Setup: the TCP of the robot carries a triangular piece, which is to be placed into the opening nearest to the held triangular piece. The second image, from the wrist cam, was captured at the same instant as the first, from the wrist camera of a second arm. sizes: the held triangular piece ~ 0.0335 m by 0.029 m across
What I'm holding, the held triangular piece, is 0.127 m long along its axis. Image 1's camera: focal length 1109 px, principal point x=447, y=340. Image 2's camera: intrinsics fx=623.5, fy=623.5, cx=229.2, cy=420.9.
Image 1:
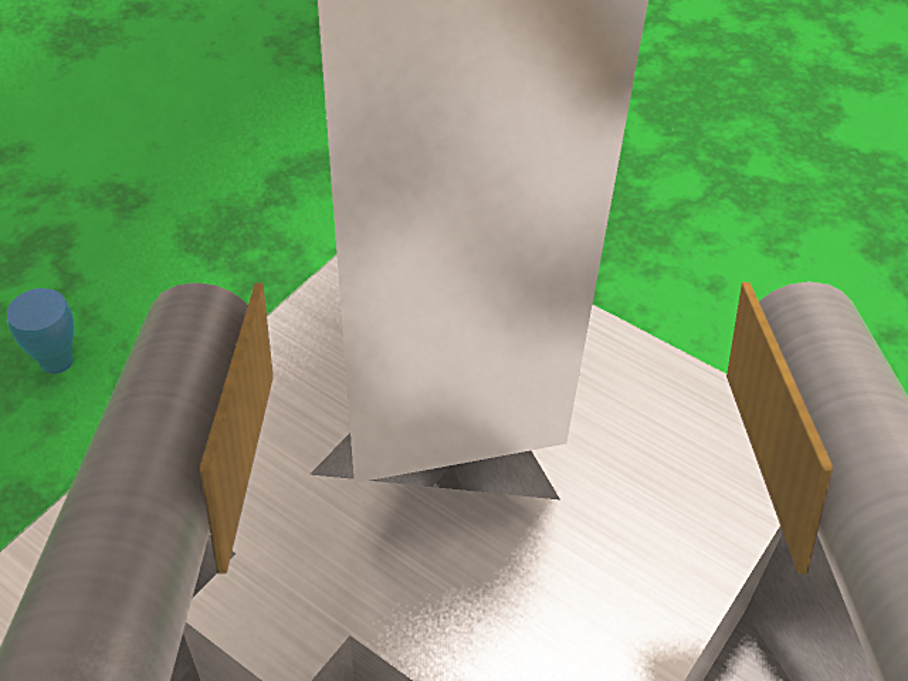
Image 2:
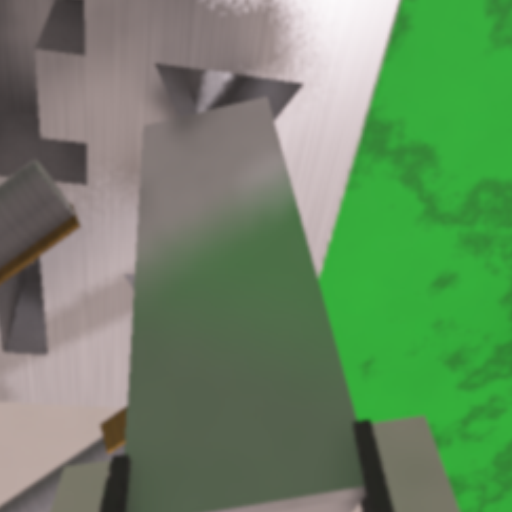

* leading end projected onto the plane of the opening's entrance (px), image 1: x=446, y=453
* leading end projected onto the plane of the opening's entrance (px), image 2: x=210, y=129

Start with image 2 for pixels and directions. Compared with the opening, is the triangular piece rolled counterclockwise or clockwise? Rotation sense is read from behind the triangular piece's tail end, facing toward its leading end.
counterclockwise

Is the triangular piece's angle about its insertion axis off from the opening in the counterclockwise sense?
Yes.

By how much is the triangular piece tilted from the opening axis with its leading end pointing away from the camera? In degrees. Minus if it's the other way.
-0.4
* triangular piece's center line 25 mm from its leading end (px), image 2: x=217, y=190
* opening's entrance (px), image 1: x=442, y=428
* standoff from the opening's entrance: 10.2 mm
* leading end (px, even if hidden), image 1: x=447, y=416

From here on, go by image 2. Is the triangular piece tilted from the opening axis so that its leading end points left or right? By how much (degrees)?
0.3 degrees right
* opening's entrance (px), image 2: x=224, y=118
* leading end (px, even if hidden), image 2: x=212, y=145
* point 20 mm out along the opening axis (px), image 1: x=443, y=352
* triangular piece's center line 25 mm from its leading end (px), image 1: x=451, y=313

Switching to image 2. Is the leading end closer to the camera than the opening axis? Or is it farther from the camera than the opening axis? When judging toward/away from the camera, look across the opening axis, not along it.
farther

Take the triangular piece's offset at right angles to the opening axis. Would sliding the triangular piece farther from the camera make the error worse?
Yes

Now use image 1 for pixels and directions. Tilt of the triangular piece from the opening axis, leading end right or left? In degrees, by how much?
0.3 degrees left

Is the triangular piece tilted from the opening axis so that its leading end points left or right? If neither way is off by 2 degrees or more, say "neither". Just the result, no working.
neither
